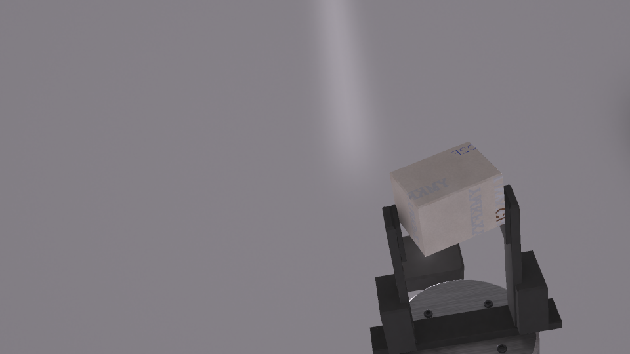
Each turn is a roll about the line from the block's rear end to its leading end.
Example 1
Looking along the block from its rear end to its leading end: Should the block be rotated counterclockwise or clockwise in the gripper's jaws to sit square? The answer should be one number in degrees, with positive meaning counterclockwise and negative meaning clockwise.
+18
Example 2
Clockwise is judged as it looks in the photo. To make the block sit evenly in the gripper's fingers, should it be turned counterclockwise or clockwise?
clockwise
